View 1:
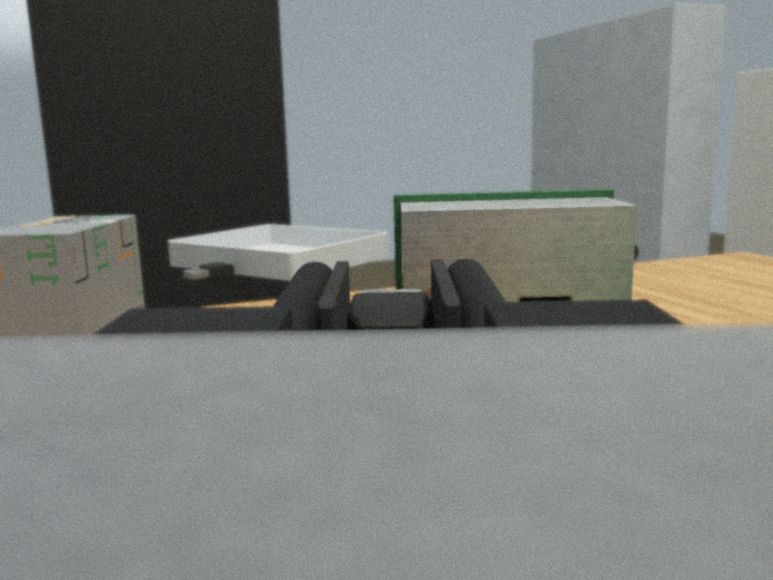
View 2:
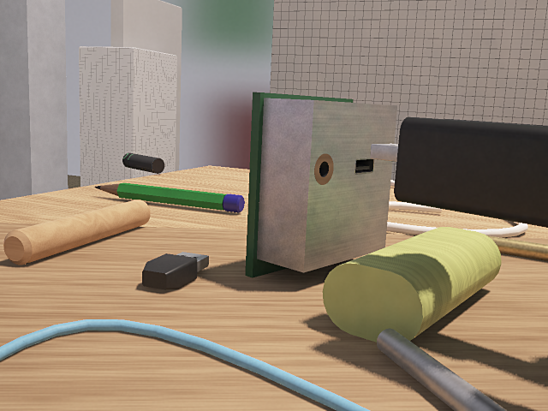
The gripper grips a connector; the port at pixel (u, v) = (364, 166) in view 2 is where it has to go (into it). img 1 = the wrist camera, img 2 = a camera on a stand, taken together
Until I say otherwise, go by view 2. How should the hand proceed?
Move the connector 5.9 mm toward the bottom of the picture and 38.5 mm further from the camera. Then push it straight in.
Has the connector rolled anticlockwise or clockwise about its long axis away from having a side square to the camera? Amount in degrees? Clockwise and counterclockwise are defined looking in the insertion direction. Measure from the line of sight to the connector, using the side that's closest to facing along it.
anticlockwise, 4°
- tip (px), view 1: [391, 300]
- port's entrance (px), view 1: [545, 307]
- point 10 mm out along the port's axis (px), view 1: [554, 317]
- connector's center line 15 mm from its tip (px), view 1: [390, 318]
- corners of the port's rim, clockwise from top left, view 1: [519, 297], [571, 296], [570, 316], [519, 317]
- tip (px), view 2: [380, 150]
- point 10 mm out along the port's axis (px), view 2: [386, 168]
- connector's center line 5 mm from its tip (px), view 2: [394, 152]
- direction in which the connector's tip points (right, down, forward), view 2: [-0.75, -0.16, 0.65]
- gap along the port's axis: 30.1 mm
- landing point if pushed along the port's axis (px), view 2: [306, 143]
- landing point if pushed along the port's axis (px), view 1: [391, 272]
